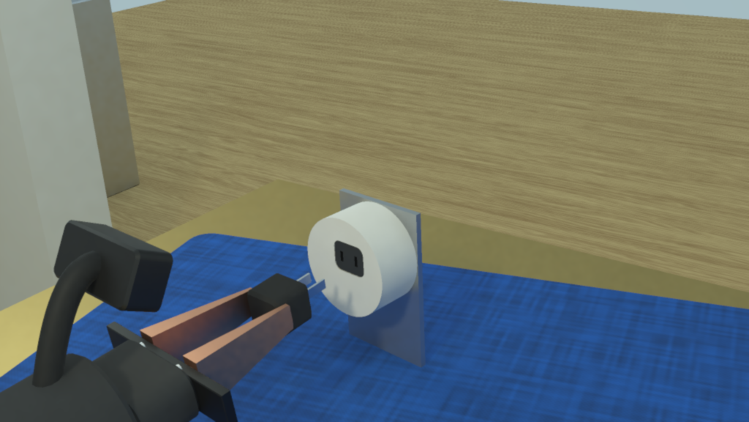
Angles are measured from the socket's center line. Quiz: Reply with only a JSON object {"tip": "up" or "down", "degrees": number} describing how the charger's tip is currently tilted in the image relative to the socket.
{"tip": "up", "degrees": 5}
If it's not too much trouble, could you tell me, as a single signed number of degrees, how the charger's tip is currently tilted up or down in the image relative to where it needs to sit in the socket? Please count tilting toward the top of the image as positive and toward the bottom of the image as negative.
+5°
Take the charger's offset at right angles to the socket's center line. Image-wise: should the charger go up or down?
Up
